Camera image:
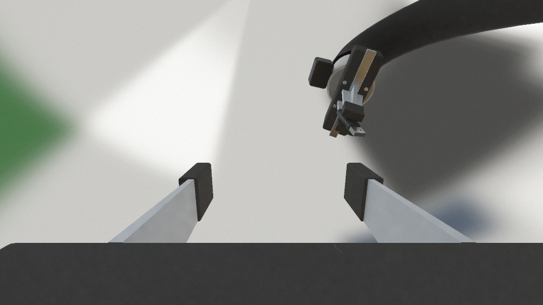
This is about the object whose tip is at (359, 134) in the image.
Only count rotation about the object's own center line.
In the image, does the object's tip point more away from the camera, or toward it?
toward
